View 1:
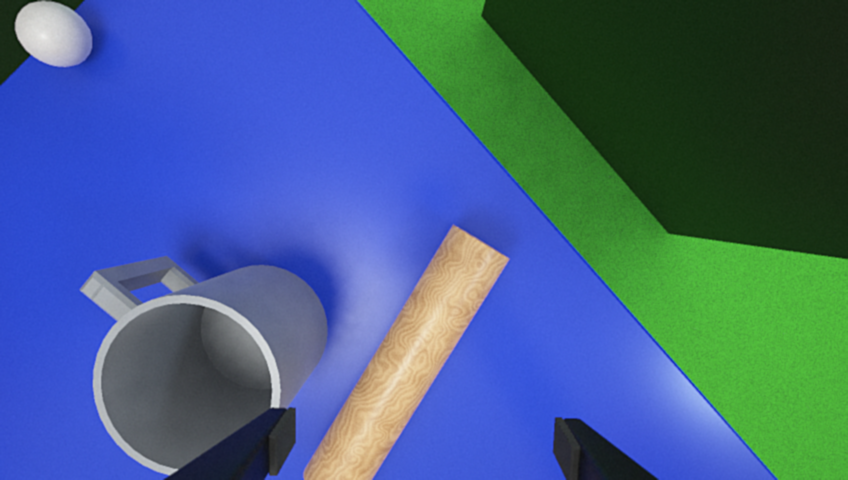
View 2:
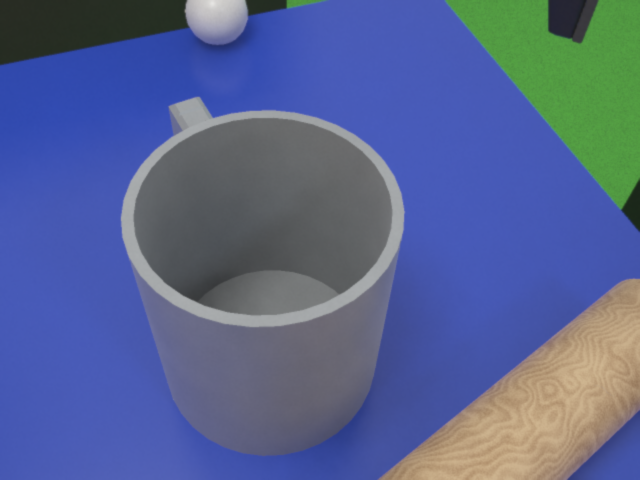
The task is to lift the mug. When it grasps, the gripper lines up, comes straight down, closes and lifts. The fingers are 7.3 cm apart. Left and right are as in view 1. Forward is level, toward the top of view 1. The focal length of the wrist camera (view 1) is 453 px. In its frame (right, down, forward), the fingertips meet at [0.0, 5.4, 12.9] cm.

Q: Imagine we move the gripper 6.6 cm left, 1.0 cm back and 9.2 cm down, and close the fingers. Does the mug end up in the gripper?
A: Yes.

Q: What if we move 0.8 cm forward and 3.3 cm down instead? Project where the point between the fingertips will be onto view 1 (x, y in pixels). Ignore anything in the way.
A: [425, 361]

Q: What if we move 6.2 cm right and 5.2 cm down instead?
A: [583, 365]
